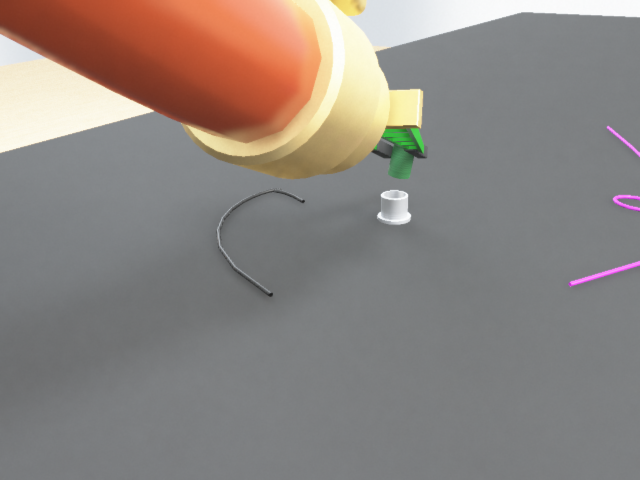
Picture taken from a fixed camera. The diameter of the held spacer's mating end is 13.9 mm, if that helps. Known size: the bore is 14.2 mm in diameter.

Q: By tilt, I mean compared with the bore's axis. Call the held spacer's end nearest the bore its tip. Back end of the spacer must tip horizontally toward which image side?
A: Left
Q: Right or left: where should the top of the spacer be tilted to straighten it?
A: left
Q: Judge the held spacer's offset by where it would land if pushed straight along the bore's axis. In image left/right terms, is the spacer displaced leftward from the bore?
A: No
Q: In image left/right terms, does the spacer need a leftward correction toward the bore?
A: Yes
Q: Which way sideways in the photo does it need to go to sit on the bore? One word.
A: left
